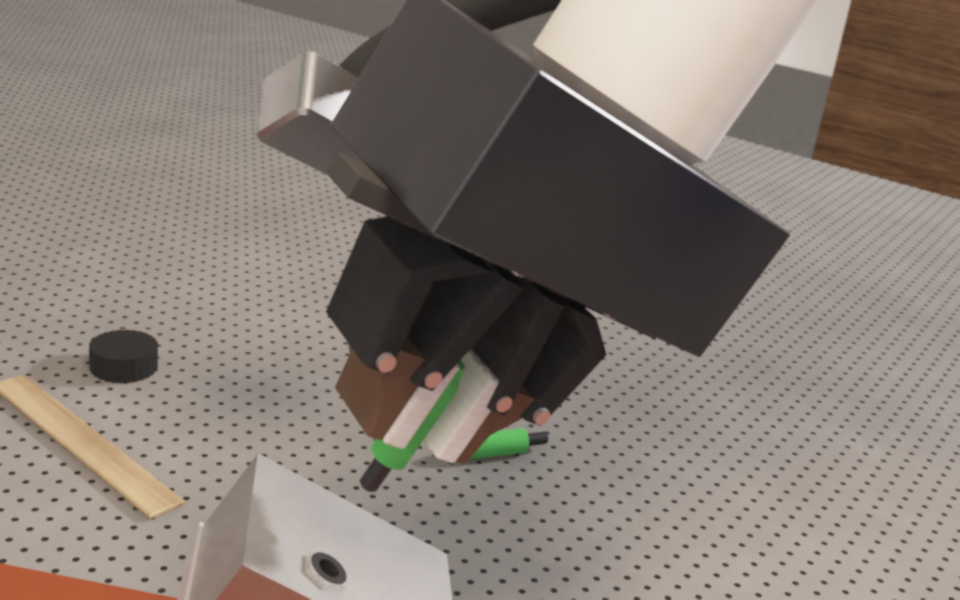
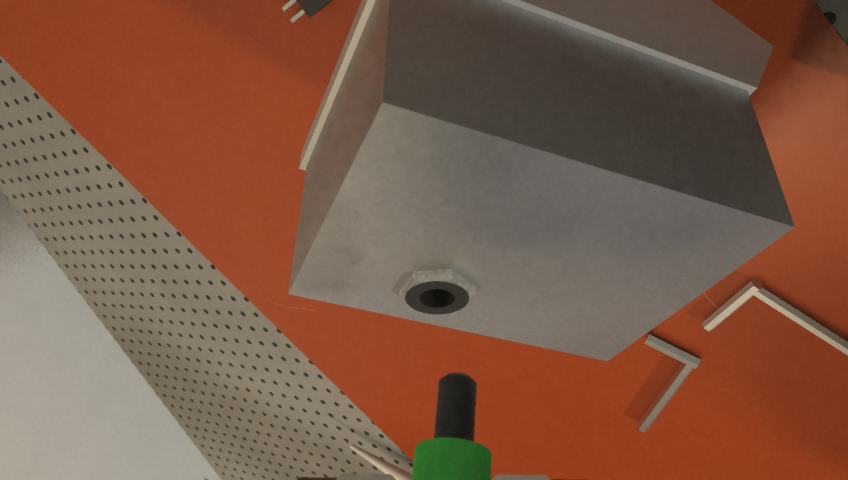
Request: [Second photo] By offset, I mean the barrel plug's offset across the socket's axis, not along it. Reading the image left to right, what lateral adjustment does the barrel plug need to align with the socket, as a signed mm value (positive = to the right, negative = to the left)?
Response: -3.3 mm

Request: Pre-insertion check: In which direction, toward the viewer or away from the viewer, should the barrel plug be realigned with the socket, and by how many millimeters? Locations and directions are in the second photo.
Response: Away from the viewer, 11.1 mm

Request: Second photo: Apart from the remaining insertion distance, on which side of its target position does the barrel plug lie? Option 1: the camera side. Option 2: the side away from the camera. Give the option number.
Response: 1

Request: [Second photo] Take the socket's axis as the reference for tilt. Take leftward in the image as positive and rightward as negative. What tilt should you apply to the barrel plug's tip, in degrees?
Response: 4°

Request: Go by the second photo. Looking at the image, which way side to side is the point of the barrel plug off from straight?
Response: Right

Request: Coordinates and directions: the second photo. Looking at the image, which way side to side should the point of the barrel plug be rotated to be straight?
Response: Left
